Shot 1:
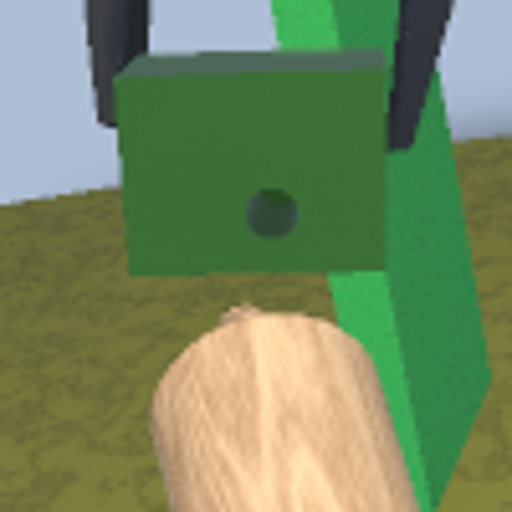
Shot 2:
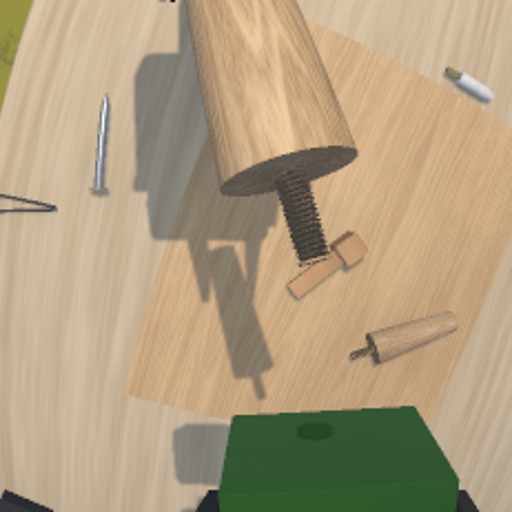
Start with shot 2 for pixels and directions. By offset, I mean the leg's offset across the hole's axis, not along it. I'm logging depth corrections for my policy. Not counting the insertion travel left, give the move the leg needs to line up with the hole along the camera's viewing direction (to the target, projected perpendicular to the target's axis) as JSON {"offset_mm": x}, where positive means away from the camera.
{"offset_mm": -4}
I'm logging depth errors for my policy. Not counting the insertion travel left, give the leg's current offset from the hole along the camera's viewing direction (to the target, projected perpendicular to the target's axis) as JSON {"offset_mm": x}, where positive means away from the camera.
{"offset_mm": 4}
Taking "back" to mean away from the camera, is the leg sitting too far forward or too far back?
too far back
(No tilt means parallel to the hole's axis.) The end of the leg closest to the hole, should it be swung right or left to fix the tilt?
It should be swung left.
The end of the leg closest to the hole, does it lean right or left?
It leans right.
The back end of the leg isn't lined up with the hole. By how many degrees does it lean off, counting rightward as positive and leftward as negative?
-15°
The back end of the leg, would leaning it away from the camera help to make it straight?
No
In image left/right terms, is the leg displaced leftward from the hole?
No
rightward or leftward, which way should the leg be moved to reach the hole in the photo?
leftward
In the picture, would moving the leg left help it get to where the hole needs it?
Yes
